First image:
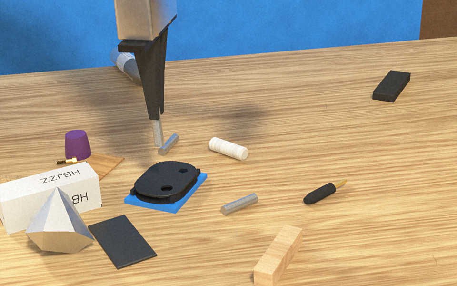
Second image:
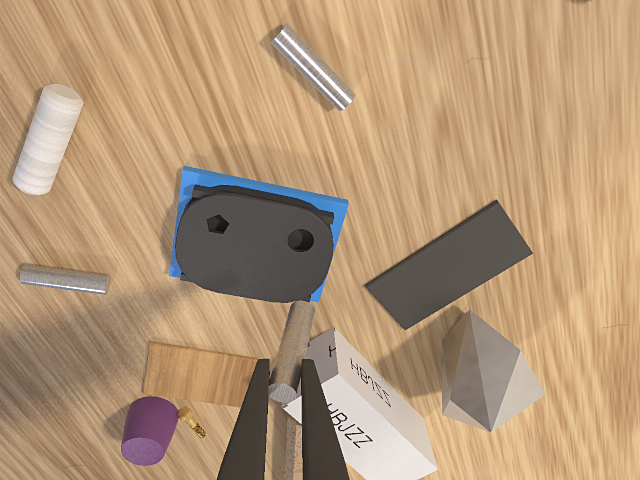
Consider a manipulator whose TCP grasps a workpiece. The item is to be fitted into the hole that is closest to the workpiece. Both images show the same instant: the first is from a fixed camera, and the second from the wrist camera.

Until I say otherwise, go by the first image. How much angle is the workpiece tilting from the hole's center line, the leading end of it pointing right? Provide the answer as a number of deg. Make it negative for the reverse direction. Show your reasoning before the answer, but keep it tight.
Leading end at (159, 145)
20 mm back along its center line: (156, 122)
If it were straight, that would be at (157, 123)
The difference has a component of 1.3 px left
At about 1.24 px/mm, that's 1.3 / 1.24 = 1.0 mm
Its rear end leans asin(1.0 / 20) = 3° that way, so its leading end points right
Answer: +3

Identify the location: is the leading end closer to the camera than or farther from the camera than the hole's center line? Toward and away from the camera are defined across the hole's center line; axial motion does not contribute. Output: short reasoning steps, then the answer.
The first image: leading end at (159, 145), hole at (166, 188)
The second image: leading end at (302, 310), hole at (300, 240)
Let g be the gap along the axis, d the offset away from the first image's camera, and s the offset to the right in the first image
s ≈ -2.7 mm
In the first image it looks 35.1 mm out along the axis: 0.87 g + 0.5 d = 35.1
In the second image it looks 0.1 mm across the axis (right is positive): -0.96 d - 0.27 s = 0.1
Solving: g = 40.0 mm, d = 0.7 mm
Answer: farther

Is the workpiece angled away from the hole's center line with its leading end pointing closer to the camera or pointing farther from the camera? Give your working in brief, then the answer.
Leading end at (159, 145)
20 mm back along its center line: (156, 122)
If it were straight, that would be at (157, 123)
The difference has a component of 2.2 px farther from the camera
At about 0.51 px/mm, that's 2.2 / 0.51 = 4.3 mm
Its rear end leans asin(4.3 / 20) = 12° that way, so its leading end points closer to the camera
Answer: closer

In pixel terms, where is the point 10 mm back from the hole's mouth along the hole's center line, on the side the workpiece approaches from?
(165, 177)

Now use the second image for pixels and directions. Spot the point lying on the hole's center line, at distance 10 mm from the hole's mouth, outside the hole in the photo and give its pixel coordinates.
(301, 254)

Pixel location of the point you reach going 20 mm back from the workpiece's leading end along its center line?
(290, 357)

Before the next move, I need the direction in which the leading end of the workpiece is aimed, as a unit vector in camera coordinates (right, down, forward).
[0.15, -0.58, 0.80]

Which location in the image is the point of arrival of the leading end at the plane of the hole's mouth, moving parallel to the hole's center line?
(301, 246)

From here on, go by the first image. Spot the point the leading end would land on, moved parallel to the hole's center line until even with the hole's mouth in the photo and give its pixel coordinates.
(163, 188)
